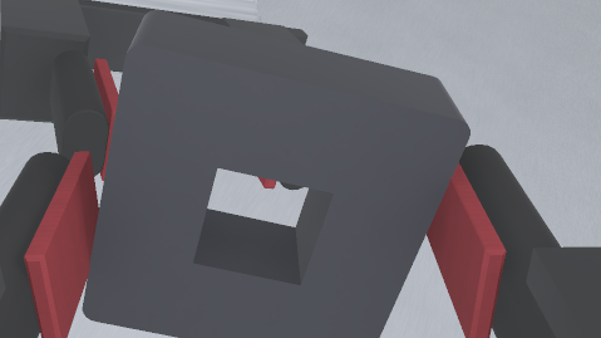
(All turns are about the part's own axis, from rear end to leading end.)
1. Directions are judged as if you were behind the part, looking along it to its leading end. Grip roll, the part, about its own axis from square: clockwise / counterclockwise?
clockwise
